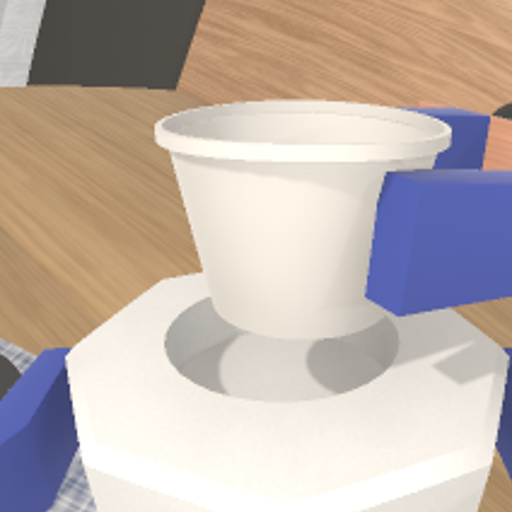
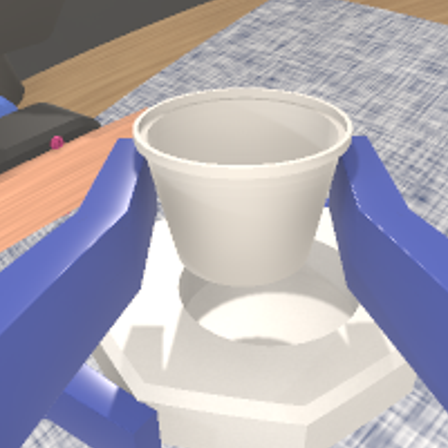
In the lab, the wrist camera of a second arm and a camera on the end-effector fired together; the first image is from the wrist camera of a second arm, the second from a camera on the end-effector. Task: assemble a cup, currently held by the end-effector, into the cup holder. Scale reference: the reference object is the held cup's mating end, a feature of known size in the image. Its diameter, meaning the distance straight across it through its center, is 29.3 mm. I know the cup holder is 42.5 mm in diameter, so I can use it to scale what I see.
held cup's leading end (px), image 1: (301, 294)
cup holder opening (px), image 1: (281, 332)
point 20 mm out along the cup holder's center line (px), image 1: (281, 227)
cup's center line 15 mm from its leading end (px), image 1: (302, 208)
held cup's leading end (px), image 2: (243, 245)
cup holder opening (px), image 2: (270, 281)
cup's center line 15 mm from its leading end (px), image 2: (243, 185)
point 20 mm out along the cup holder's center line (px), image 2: (272, 206)
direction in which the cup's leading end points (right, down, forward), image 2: [0.00, 0.88, 0.48]
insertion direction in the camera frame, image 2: [0.00, 0.88, 0.48]
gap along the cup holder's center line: 10.1 mm
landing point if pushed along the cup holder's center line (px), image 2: (244, 281)
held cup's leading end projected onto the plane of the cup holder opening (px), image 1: (300, 347)
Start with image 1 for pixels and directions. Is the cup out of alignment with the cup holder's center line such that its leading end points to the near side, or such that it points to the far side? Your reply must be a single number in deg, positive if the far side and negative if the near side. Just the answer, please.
0
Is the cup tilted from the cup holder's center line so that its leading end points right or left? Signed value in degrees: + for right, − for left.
0
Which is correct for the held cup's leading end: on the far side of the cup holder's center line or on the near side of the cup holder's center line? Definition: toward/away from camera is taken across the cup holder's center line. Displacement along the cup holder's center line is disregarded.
near side
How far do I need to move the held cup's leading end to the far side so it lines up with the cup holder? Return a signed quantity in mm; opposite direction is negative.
5.2
